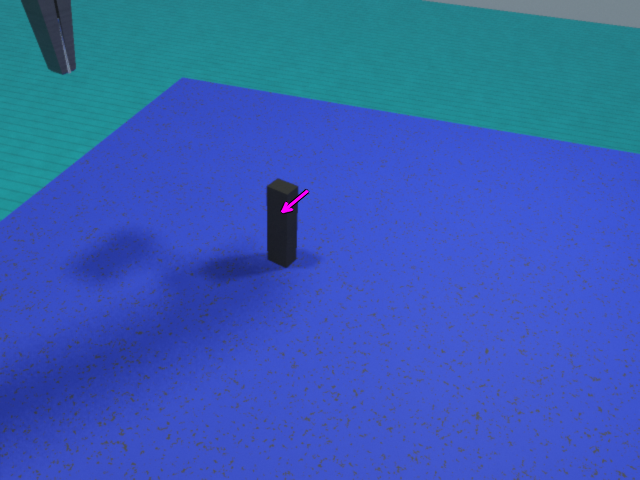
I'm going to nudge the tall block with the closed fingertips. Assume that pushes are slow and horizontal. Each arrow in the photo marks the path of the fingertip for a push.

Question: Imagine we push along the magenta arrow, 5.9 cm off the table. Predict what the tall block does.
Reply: It starts to tip over.
